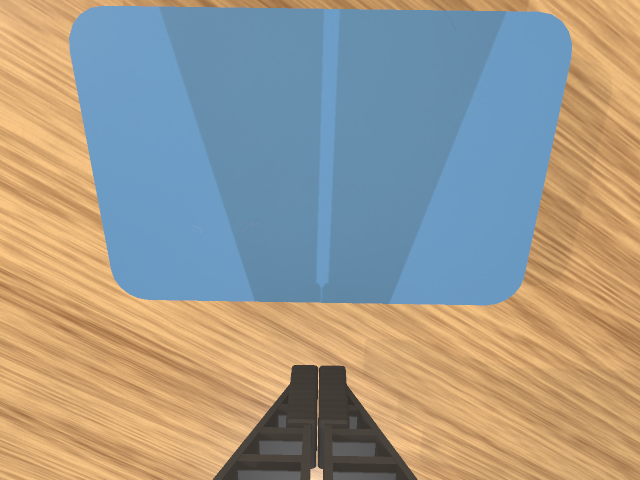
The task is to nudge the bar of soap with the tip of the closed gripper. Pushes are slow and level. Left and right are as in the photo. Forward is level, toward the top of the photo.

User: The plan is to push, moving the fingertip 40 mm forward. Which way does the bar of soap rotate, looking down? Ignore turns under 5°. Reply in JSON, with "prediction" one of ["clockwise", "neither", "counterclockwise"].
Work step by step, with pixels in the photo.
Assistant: The push goes from [318, 386] to [320, 231].
In the photo, it goes mostly up.
The center of mass is at [319, 161]. Projected to the push's height, it's at [318, 169].
The push's line passes through the center of mass.
Pushing up, through the center of mass, slides it with almost no turn.
Answer: {"prediction": "neither"}
